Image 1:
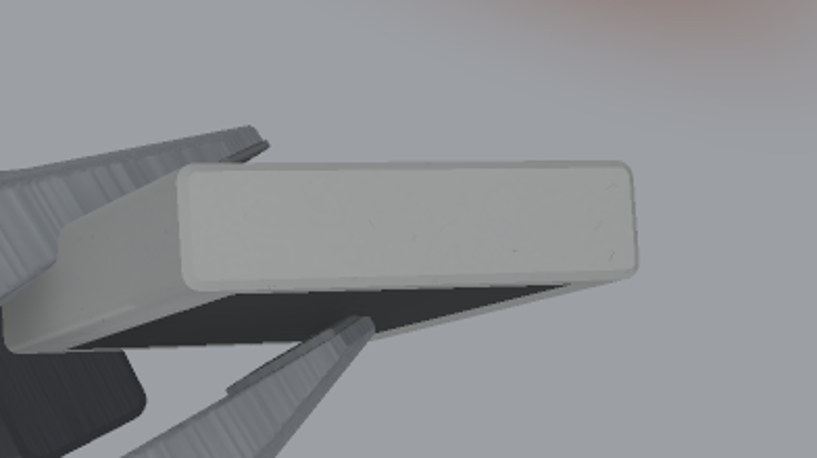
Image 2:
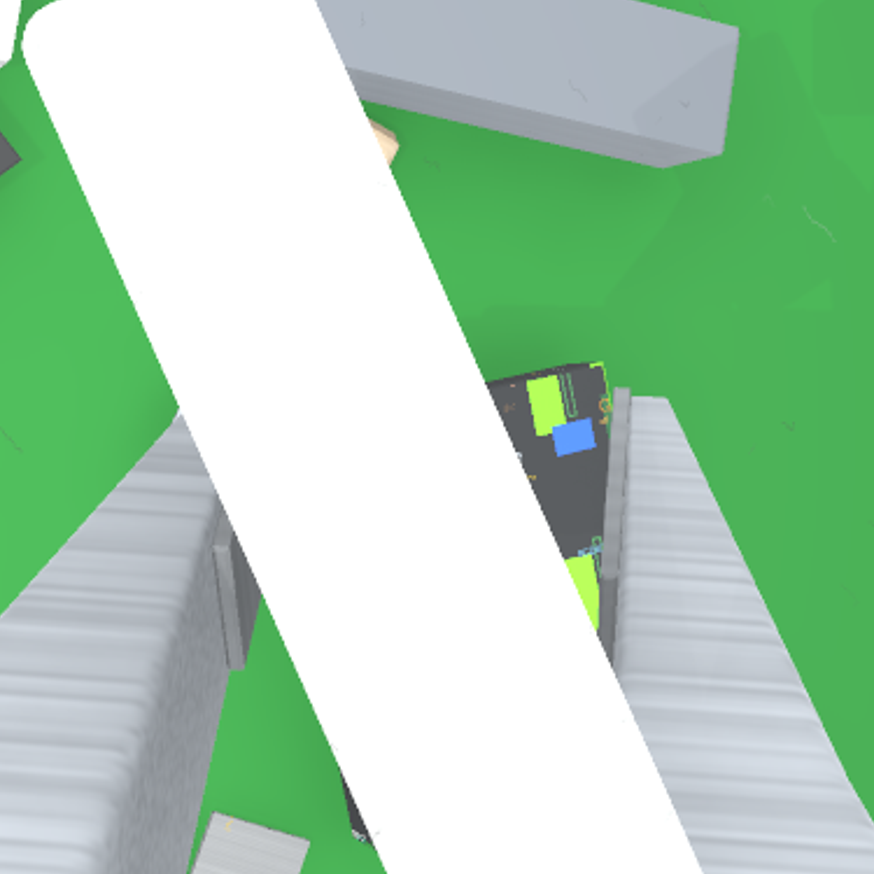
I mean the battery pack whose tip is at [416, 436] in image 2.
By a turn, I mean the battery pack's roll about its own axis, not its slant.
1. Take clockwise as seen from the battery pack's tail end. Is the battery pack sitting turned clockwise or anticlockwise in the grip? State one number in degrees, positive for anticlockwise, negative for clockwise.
28
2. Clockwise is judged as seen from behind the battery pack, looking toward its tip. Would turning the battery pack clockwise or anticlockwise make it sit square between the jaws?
Clockwise
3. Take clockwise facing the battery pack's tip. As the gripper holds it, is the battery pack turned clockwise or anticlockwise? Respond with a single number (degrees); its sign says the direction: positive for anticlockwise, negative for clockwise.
-28
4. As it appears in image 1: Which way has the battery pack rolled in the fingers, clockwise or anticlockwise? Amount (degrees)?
Clockwise, 28°
